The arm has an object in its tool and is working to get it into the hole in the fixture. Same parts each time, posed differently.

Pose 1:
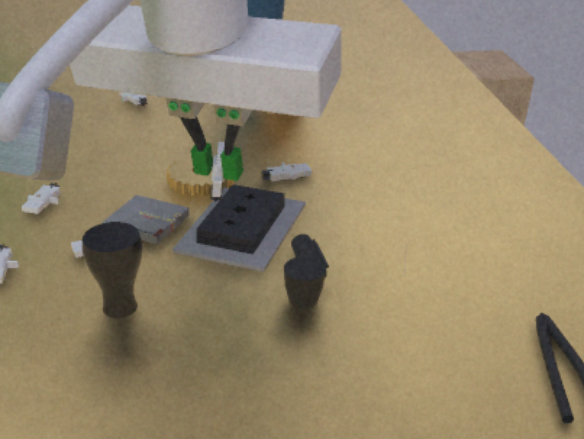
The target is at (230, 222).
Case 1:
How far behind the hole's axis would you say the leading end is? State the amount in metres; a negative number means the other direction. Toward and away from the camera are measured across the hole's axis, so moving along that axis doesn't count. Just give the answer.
-0.004

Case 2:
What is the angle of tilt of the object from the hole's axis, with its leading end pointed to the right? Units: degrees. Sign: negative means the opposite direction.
-7

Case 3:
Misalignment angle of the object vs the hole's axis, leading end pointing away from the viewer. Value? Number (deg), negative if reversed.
+3
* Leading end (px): (215, 198)
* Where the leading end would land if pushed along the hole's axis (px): (216, 225)
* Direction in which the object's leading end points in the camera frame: [-0.11, 0.80, 0.58]
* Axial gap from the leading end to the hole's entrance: 0.021 m

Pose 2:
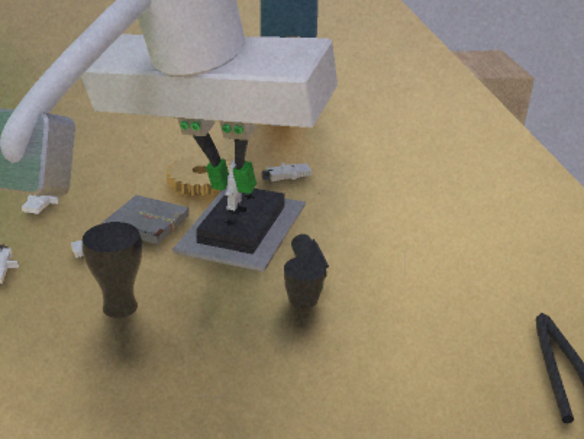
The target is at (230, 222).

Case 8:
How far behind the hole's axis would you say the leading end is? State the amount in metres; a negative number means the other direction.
+0.010

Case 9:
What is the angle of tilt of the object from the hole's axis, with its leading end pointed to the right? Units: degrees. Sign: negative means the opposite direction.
-3

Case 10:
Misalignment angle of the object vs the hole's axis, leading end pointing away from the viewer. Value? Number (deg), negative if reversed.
+1
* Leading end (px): (233, 212)
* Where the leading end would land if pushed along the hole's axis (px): (233, 215)
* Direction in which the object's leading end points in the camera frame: [-0.04, 0.83, 0.56]
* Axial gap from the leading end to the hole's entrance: 0.002 m

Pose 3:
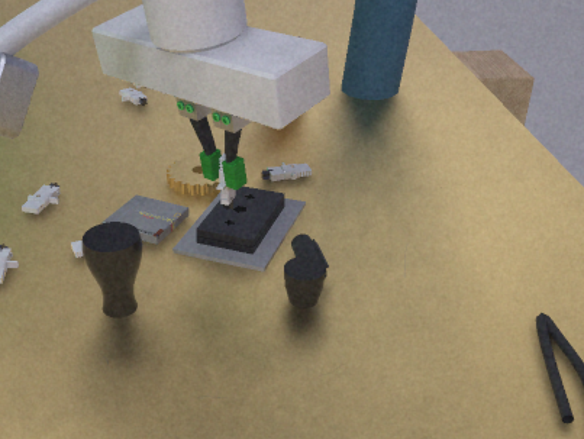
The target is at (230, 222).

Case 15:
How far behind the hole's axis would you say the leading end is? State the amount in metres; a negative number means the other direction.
-0.001

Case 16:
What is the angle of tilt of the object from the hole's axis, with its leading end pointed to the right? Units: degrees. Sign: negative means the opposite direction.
+1
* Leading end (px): (228, 207)
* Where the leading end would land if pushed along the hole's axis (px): (229, 223)
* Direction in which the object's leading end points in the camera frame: [0.03, 0.85, 0.53]
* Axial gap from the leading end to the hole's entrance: 0.013 m

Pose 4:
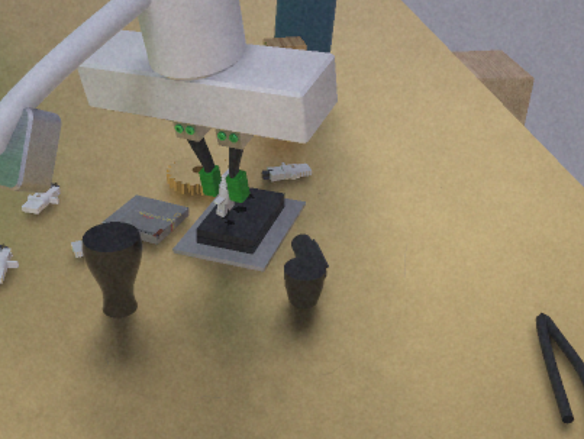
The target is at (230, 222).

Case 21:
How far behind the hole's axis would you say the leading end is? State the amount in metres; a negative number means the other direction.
+0.002

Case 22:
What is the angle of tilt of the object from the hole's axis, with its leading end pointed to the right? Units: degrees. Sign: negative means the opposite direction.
-7

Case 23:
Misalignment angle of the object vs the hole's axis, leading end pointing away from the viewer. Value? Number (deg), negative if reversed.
+11
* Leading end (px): (224, 216)
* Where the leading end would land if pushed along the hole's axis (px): (224, 221)
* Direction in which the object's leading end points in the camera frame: [-0.11, 0.72, 0.68]
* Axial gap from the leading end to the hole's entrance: 0.004 m

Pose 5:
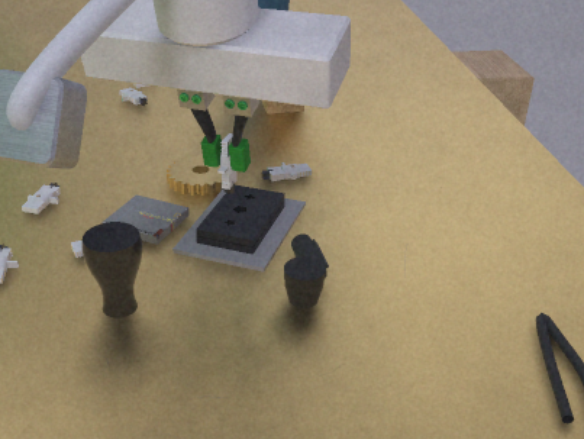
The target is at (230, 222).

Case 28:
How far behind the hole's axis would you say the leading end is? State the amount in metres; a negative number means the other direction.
0.000

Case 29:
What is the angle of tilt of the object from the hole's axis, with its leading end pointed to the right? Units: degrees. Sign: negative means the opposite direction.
0

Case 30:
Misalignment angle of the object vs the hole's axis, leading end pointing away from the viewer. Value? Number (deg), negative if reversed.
0
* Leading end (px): (229, 191)
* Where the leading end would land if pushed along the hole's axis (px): (230, 222)
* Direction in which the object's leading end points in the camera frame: [0.01, 0.84, 0.54]
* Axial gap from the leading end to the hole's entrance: 0.024 m
